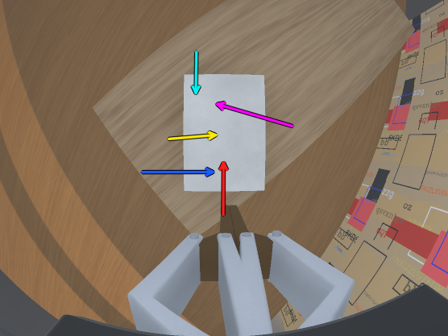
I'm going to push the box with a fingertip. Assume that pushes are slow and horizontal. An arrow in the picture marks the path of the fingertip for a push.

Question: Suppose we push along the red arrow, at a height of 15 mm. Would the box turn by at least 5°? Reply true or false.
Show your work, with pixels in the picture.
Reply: The push goes from (223, 214) to (223, 162).
In the picture, it goes mostly up.
The center of mass is at (223, 132).
The push's line passes through the center of mass.
Pushing up, through the center of mass, slides it with almost no turn.
Answer: false
